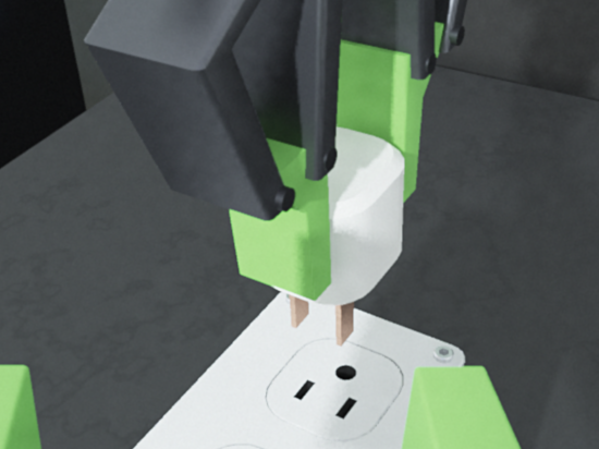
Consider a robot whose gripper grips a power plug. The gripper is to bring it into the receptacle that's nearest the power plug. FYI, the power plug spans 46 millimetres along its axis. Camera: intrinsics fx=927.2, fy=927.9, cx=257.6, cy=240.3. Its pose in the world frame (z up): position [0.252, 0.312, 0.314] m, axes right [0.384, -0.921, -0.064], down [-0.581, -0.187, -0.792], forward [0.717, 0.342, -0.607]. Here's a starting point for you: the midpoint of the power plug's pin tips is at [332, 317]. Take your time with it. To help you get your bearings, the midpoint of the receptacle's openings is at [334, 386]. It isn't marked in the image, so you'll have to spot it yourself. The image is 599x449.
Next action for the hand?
It's lined up and straight, so slide it straight in.

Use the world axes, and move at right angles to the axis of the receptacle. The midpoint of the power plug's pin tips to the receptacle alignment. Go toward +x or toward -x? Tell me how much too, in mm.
0 mm

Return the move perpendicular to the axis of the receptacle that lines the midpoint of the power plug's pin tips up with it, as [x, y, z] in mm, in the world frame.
[0.1, -0.1, 0.0]

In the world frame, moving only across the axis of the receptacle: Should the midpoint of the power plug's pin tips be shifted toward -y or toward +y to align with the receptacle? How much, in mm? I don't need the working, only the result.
0 mm

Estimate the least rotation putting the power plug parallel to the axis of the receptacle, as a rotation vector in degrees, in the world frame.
[0, 1, 0]

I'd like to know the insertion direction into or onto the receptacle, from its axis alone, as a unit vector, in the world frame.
[0.00, 0.00, -1.00]
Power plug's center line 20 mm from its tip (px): [331, 255]
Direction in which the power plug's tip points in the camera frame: [0.07, 0.79, 0.61]
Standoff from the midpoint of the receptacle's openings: 25 mm
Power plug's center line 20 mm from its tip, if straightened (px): [331, 254]
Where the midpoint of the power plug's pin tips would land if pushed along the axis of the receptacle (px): [334, 386]
